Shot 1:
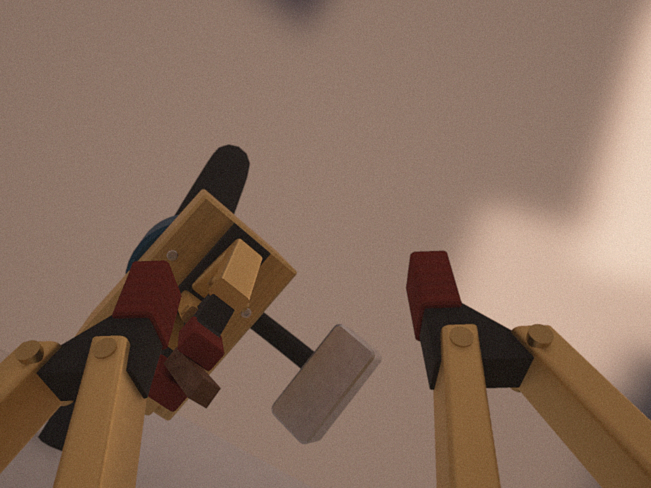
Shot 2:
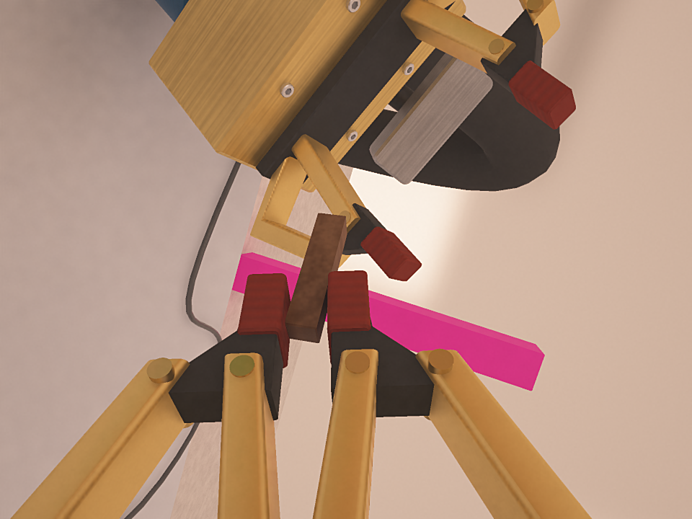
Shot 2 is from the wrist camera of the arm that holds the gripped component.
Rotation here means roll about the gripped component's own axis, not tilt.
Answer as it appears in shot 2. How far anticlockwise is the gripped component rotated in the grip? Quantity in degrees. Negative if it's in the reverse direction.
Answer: 1
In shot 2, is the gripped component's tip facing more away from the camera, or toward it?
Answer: Away
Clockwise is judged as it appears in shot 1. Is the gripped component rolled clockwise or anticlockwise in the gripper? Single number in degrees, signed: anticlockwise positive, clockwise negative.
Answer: -1
